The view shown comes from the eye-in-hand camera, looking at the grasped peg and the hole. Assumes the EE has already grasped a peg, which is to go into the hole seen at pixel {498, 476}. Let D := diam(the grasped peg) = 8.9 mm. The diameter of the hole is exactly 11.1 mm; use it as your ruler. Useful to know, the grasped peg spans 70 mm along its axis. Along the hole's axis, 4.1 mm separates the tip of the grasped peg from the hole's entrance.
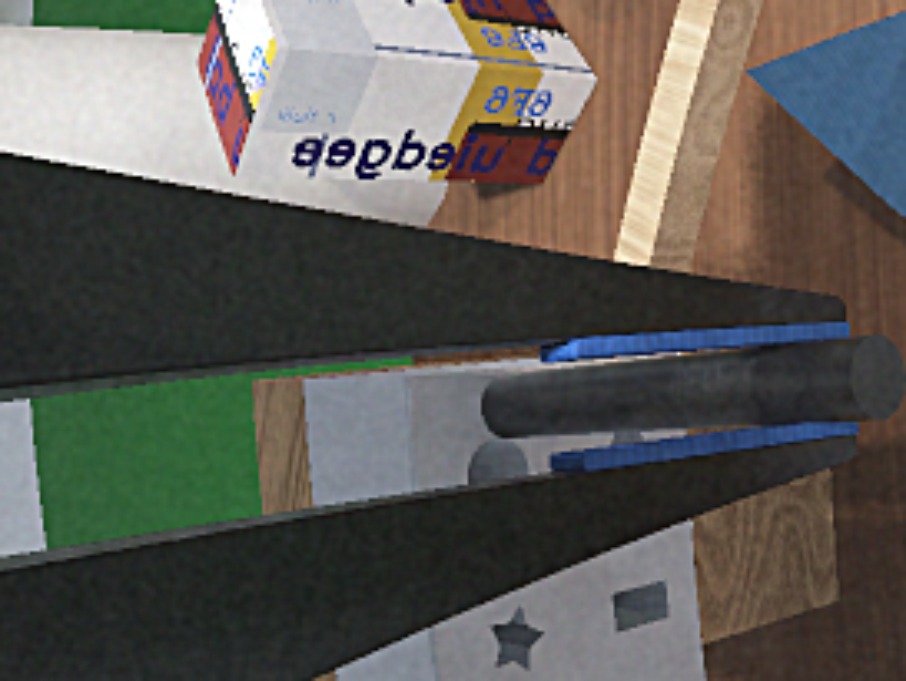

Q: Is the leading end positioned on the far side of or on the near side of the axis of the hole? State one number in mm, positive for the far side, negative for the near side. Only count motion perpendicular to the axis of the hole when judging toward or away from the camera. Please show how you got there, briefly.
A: Leading end at (506, 406), hole at (498, 476)
Gap along the axis ≈ 4.1 mm
Pushed straight in, it lands at (491, 406)
Its miss has a component of 11.0 px to the near side
Scale that way ≈ 5.61 px/mm
Offset = 11.0 / 5.61 = 2.0 mm
Final answer: -2.0

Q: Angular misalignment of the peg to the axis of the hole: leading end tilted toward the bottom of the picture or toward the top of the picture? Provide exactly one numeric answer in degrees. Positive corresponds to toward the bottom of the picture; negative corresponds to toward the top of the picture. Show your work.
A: Leading end at (506, 406)
50 mm back along its center line: (745, 387)
If it were straight, that would be at (743, 411)
The difference has a component of 24.5 px toward the top of the picture
At about 8.87 px/mm, that's 24.5 / 8.87 = 2.8 mm
Its back end leans asin(2.8 / 50) = 3° that way, so its leading end points toward the bottom of the picture
Final answer: 3

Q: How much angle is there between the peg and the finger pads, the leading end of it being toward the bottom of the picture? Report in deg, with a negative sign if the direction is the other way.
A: -1

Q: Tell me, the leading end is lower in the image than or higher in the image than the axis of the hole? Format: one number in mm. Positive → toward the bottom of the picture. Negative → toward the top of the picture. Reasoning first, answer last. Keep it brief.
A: Leading end at (506, 406), hole at (498, 476)
Gap along the axis ≈ 4.1 mm
Pushed straight in, it lands at (491, 406)
Its miss has a component of 69.9 px toward the top of the picture
Scale that way ≈ 7.06 px/mm
Offset = 69.9 / 7.06 = 9.9 mm
Final answer: -9.9
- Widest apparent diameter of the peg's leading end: 64 px
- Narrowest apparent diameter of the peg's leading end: 50 px
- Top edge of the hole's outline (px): (500, 437)
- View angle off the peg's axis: 33°
